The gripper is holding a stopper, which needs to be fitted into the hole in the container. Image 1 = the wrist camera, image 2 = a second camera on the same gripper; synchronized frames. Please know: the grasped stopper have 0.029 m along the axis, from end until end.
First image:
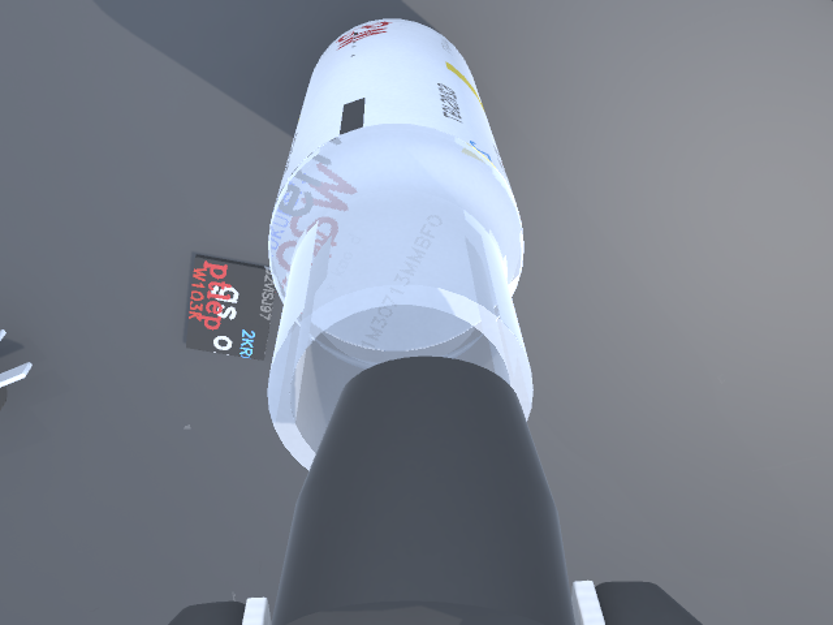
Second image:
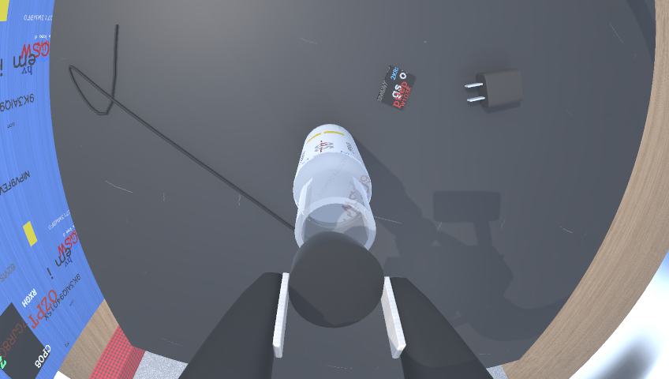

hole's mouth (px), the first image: (401, 400)
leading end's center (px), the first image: (428, 412)
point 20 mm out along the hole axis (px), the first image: (404, 507)
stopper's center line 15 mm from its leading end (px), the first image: (425, 528)
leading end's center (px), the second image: (327, 256)
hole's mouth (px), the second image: (335, 233)
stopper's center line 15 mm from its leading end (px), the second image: (331, 270)
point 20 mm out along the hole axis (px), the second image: (337, 263)
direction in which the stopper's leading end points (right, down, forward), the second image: [-0.14, -0.11, 0.99]
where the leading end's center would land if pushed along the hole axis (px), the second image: (326, 242)
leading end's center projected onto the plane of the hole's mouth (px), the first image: (425, 367)
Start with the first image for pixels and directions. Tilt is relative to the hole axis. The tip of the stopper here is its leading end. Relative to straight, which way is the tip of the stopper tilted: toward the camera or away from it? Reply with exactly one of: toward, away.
toward
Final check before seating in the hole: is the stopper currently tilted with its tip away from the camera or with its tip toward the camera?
It is tilted with its tip 18° toward the camera.
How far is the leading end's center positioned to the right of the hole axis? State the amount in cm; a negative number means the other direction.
0.3
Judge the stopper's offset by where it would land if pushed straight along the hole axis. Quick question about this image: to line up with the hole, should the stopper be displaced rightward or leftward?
It should be displaced leftward.
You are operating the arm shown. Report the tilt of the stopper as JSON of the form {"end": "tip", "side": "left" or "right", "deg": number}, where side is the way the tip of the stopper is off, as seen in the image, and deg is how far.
{"end": "tip", "side": "right", "deg": 4}
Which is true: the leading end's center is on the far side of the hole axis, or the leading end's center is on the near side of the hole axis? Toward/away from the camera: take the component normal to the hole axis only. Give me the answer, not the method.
near side
